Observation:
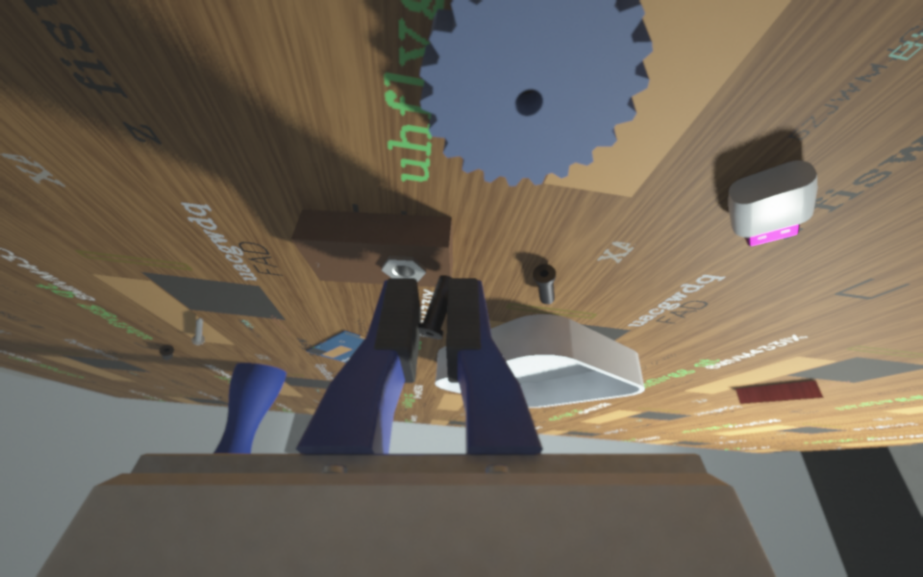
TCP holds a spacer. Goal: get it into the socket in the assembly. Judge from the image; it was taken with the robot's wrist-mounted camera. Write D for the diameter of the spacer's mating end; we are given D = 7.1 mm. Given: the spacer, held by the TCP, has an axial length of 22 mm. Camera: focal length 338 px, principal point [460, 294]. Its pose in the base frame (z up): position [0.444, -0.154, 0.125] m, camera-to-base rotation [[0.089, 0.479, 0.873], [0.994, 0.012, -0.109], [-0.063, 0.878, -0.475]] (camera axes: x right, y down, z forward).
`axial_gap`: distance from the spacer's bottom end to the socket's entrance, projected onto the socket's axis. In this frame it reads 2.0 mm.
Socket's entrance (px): [403, 271]
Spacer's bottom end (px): [448, 279]
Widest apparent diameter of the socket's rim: 21 px
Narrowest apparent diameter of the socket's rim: 11 px
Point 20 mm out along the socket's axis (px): [395, 320]
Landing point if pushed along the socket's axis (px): [448, 275]
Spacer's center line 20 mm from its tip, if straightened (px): [443, 329]
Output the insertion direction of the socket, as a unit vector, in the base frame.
[0.00, 0.00, -1.00]
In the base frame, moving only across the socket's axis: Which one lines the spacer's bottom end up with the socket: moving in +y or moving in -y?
-y
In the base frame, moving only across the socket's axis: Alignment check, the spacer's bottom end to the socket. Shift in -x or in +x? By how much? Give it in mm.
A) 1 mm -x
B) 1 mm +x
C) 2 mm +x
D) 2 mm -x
D
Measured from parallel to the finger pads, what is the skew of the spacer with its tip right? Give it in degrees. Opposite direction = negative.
17
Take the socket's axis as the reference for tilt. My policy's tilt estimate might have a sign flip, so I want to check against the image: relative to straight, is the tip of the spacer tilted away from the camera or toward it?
The tip is tilted toward the camera.
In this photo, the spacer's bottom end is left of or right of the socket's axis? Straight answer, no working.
Right
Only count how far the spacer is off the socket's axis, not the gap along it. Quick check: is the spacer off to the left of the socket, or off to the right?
It's off to the right.
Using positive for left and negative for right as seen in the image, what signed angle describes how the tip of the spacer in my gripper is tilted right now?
-12°
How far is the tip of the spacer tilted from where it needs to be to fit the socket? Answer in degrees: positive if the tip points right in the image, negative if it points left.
+12°
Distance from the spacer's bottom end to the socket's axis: 17 mm
